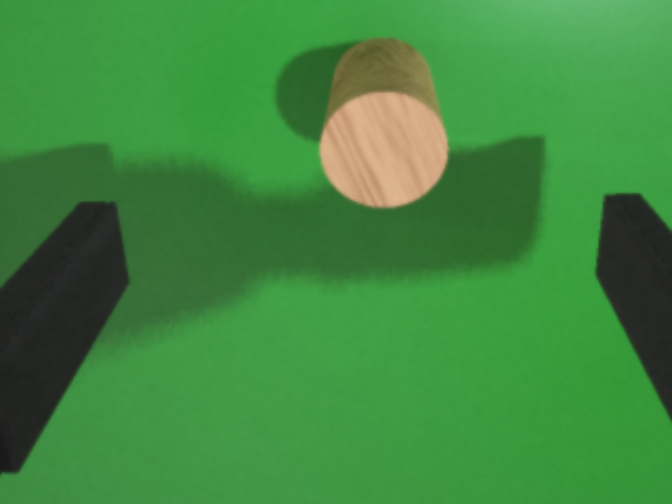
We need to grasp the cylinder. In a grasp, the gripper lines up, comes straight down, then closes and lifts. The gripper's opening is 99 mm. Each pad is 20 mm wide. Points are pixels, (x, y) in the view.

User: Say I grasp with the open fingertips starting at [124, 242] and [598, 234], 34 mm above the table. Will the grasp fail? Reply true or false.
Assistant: true
